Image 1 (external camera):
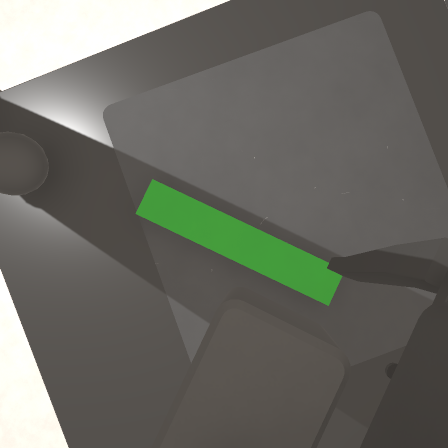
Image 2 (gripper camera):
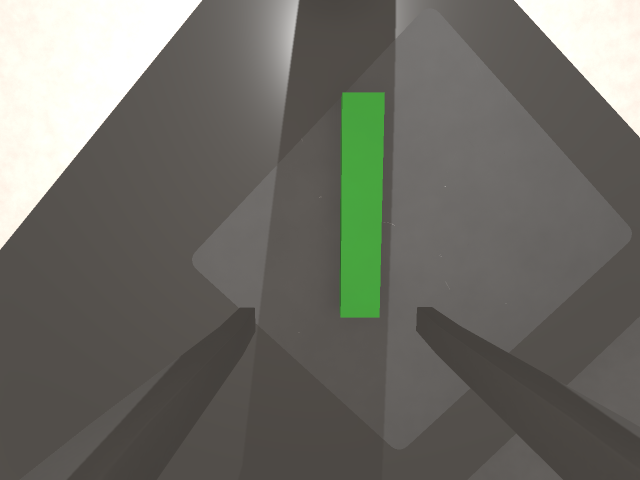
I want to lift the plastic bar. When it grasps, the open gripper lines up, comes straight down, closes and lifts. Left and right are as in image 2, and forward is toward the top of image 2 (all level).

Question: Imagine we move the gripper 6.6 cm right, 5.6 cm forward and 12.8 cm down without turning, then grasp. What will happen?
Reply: A finger hits the plastic bar on the way in.

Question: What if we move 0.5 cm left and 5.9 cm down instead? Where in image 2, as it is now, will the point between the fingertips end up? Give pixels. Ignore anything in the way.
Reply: [324, 287]

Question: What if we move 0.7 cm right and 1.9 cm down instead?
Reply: [346, 306]

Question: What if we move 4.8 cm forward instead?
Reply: [336, 226]

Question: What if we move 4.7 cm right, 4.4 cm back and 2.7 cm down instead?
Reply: [406, 368]

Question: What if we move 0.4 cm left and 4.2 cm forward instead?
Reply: [329, 238]

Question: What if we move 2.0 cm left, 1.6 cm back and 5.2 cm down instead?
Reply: [302, 310]

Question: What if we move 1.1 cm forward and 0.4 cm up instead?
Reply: [336, 302]

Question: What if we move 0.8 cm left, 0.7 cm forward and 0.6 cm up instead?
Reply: [321, 310]
